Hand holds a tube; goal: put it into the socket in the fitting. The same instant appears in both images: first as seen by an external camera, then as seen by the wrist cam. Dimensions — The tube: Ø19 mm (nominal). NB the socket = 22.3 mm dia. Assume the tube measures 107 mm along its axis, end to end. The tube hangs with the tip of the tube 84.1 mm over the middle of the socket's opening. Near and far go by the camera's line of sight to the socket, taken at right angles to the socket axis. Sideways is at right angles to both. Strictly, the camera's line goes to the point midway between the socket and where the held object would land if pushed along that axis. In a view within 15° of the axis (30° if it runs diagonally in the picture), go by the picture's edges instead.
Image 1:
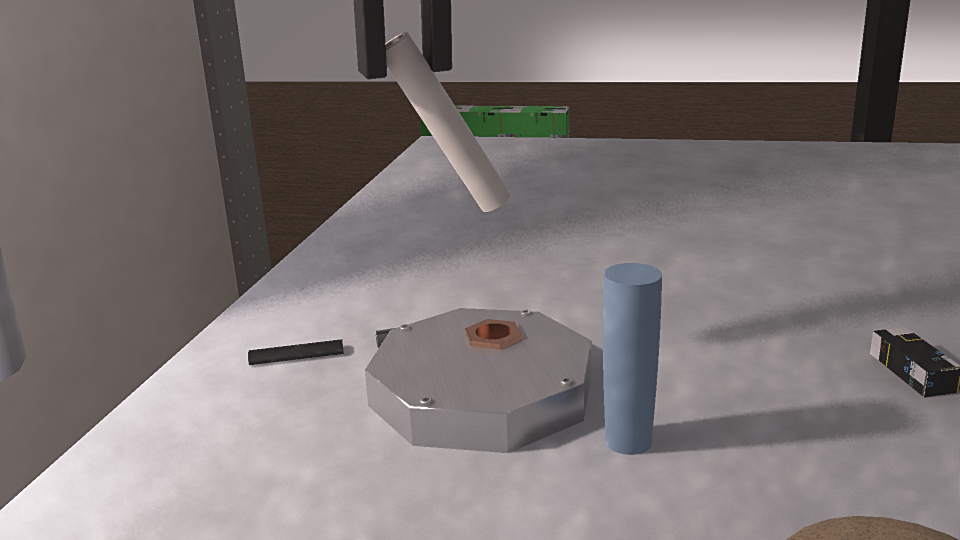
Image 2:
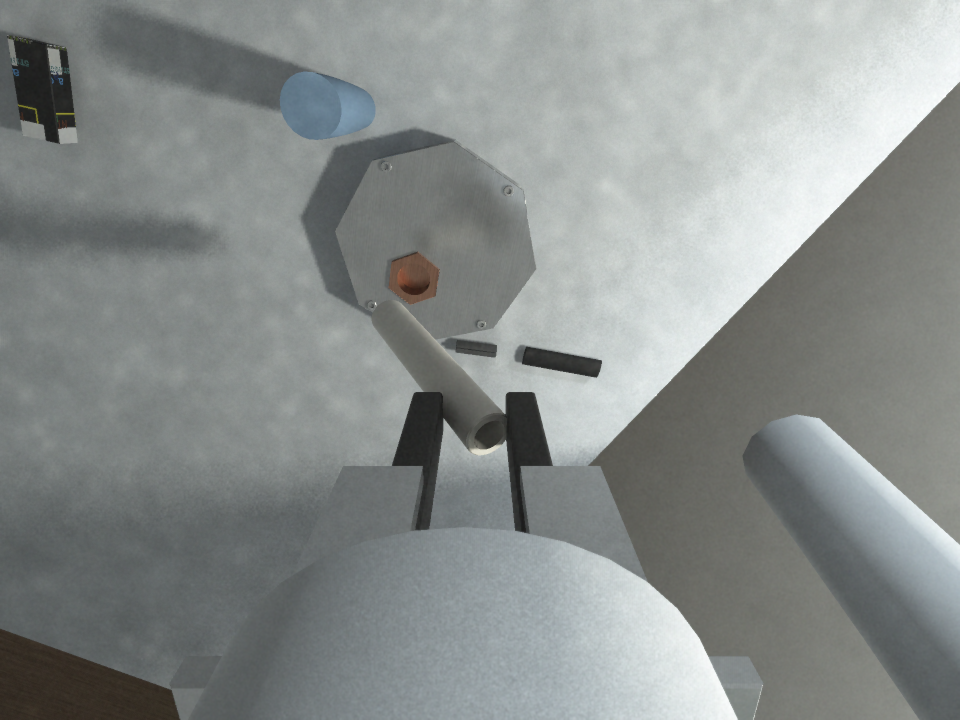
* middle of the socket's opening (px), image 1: [493, 331]
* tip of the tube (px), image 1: [496, 201]
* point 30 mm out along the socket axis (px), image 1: [491, 286]
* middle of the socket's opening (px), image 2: [413, 279]
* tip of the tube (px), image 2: [389, 316]
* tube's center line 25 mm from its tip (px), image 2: [406, 337]
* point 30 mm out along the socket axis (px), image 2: [408, 293]
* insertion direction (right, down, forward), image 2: [0.00, -0.44, 0.90]
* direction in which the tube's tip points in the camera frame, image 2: [-0.48, -0.47, 0.74]
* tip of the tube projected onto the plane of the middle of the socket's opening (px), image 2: [409, 271]
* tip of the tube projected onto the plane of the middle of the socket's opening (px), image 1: [500, 333]
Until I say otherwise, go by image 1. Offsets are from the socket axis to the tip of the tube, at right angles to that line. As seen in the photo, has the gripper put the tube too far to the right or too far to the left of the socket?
It has put it too far to the right.
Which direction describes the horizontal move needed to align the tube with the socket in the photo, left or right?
Left
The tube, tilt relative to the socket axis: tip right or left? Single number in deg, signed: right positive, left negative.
29
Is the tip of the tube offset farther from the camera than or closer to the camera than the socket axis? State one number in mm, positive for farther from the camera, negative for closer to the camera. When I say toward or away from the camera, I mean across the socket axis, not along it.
-4.0
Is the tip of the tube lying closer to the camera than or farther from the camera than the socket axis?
closer
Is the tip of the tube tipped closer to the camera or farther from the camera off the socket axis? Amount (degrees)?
6° farther
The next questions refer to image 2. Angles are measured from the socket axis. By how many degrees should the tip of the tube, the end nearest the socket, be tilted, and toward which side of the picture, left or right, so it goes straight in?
29° to the right
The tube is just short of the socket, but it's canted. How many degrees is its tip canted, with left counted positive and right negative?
+29°
